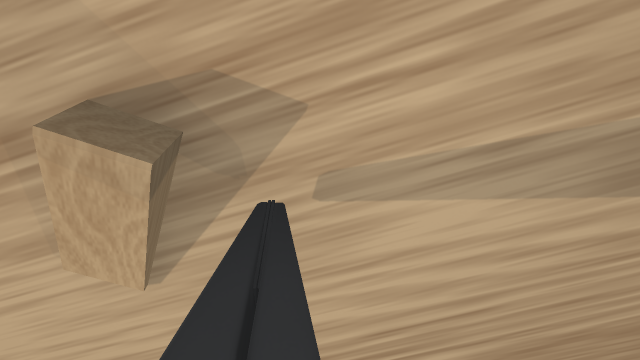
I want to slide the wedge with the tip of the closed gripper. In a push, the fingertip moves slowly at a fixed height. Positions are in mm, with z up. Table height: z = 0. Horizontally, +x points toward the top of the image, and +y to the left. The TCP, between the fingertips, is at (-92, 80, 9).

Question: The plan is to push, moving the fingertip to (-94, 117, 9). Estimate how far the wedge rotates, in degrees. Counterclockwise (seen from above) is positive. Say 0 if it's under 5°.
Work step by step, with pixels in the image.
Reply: The push goes from (272, 212) to (136, 220).
In the image, it goes mostly left.
The center of mass is at (112, 195). Projected to the push's height, it's at (109, 198).
The push's line passes below the center of mass.
Pushing left, below the center of mass, turns it clockwise.
Answer: -13

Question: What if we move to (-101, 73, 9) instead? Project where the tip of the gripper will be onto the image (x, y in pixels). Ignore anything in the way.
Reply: (298, 241)
